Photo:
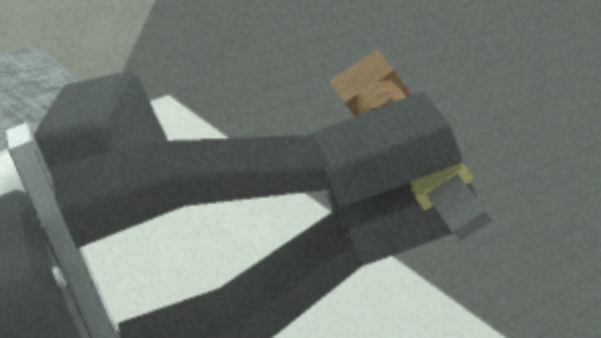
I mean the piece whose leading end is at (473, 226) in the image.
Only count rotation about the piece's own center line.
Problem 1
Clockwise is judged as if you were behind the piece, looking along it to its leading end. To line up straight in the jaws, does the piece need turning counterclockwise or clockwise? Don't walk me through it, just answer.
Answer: counterclockwise
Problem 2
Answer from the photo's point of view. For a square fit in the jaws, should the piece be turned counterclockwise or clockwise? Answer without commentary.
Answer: clockwise
